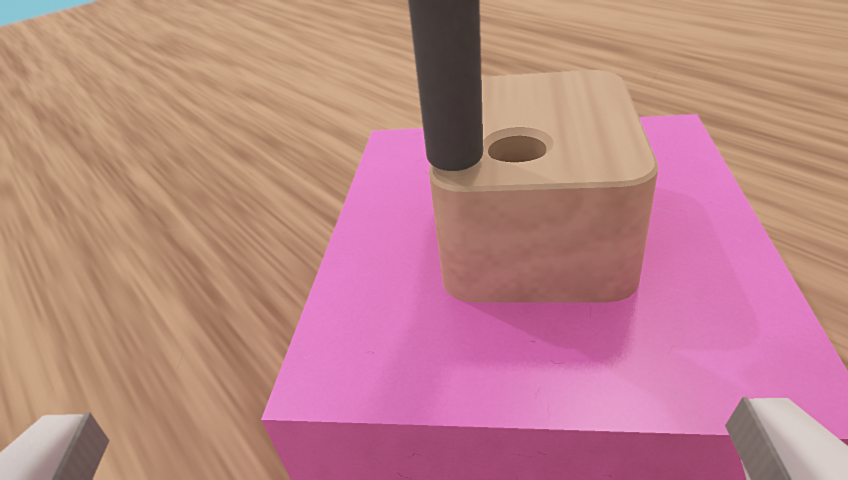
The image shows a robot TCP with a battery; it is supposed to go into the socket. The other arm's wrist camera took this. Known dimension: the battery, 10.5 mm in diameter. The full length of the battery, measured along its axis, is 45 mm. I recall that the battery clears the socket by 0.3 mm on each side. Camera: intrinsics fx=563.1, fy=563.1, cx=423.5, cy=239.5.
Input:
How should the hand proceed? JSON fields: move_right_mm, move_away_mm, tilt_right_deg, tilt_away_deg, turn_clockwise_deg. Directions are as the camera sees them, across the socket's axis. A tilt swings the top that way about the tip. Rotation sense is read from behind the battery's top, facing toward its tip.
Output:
{"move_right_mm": 11.7, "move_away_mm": 5.3, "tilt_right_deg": -1, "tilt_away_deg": 9, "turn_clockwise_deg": 0}
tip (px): [454, 154]
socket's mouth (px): [517, 143]
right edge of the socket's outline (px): [546, 141]
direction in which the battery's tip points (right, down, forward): [0.10, 0.67, 0.73]
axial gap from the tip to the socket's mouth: 2 mm
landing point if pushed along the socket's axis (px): [455, 162]
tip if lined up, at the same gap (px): [516, 135]
